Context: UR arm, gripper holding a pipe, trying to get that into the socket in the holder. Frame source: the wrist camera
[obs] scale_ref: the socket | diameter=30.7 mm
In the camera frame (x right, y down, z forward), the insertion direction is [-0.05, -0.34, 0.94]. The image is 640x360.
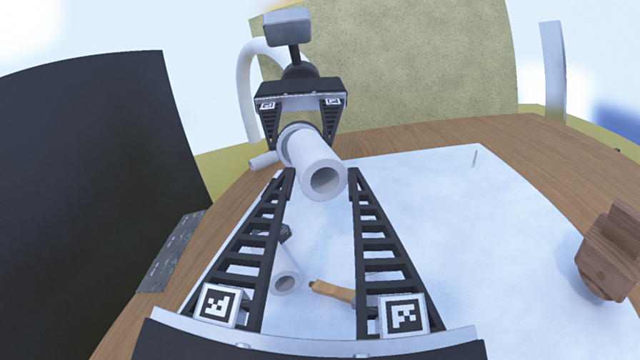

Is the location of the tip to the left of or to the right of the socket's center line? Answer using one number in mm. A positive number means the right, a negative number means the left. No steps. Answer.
4.2
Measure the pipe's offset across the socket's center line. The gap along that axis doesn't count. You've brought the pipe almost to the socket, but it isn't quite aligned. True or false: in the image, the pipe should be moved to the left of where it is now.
True
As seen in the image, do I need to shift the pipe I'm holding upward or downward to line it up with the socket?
downward
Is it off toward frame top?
Yes
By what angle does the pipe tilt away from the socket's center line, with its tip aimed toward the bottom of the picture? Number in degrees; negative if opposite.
-8
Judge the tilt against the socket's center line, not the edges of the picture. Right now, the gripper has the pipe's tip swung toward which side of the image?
Left
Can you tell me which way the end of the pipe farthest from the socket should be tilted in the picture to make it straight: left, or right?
Left
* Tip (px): x=304, y=145
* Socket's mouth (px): x=299, y=148
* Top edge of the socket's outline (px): x=299, y=129
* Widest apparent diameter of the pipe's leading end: 36 px
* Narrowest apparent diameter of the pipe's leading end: 33 px
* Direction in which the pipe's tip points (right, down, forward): [-0.24, -0.45, 0.86]
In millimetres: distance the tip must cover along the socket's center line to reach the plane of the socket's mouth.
Hard to tell when looking along the axis: roughly 0 to 10 mm. A look from the side would help.
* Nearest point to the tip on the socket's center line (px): x=299, y=150
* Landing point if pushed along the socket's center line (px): x=304, y=144
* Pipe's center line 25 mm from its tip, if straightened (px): x=304, y=153
